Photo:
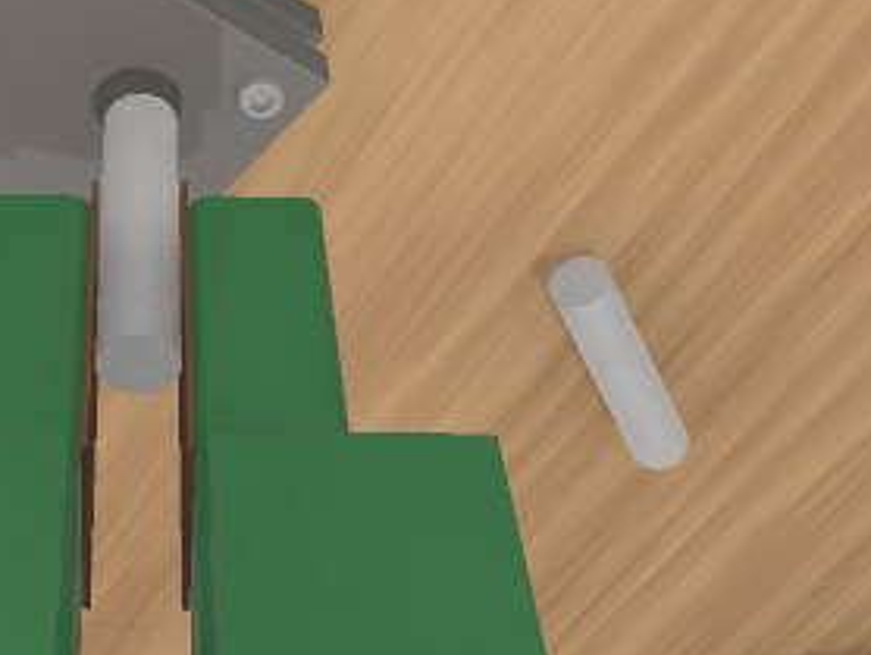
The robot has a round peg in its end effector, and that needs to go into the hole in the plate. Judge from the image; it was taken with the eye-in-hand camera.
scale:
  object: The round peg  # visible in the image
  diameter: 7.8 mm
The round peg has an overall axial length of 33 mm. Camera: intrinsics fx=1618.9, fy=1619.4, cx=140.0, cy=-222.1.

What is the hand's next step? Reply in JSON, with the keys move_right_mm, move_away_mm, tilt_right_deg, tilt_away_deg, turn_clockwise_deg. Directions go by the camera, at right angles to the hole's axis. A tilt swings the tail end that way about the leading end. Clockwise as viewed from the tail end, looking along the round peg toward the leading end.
{"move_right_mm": -0.4, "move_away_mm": -0.8, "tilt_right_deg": 0, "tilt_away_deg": 0, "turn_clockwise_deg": 0}

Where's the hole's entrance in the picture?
x=137, y=103

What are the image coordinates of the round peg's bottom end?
x=140, y=121

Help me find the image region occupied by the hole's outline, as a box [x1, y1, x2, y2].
[91, 67, 182, 138]

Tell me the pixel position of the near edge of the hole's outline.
x=137, y=67

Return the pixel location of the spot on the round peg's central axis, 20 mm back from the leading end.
x=139, y=257

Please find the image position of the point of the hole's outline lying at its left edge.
x=91, y=102

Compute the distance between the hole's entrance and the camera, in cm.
18.2 cm

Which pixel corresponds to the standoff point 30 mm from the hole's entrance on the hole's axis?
x=134, y=313

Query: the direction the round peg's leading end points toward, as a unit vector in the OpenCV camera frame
[0.01, -0.48, 0.88]

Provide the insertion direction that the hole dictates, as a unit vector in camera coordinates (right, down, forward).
[0.01, -0.48, 0.88]

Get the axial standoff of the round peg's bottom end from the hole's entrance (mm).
2

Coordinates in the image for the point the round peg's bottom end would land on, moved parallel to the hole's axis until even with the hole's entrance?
x=140, y=108

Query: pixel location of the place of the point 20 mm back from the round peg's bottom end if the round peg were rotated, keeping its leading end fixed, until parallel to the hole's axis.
x=139, y=257
